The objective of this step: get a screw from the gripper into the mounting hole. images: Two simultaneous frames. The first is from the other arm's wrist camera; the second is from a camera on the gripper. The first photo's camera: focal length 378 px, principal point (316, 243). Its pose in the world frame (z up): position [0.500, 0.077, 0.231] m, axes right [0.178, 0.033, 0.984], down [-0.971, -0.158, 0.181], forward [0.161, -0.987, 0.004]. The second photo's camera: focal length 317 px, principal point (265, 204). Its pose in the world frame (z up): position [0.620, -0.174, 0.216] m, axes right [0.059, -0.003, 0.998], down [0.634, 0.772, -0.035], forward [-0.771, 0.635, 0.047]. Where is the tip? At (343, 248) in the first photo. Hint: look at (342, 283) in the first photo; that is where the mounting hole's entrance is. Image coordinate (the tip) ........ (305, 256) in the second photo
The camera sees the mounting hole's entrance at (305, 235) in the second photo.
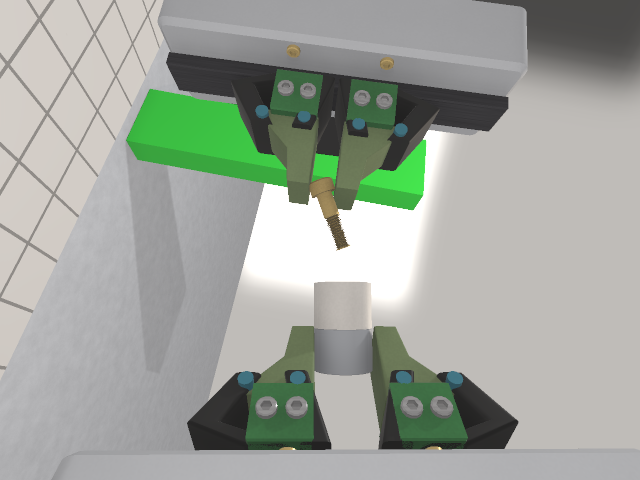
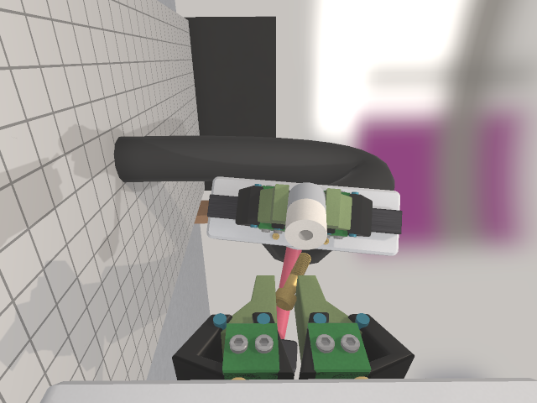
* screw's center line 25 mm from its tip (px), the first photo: (320, 184)
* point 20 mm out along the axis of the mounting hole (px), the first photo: (341, 229)
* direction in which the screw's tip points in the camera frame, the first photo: [0.33, 0.94, -0.02]
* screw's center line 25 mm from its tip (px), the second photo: (283, 301)
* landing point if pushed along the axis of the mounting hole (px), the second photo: (306, 237)
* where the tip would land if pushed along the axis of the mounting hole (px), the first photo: (343, 282)

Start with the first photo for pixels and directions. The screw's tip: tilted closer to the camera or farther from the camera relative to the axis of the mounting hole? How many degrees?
farther, 9.4 degrees

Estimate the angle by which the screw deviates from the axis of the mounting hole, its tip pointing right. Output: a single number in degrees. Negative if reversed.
+19.1

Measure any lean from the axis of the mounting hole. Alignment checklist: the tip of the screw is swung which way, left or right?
right

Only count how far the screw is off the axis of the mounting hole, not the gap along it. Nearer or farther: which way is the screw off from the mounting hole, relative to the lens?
Nearer

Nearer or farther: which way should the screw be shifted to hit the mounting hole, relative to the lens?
Farther
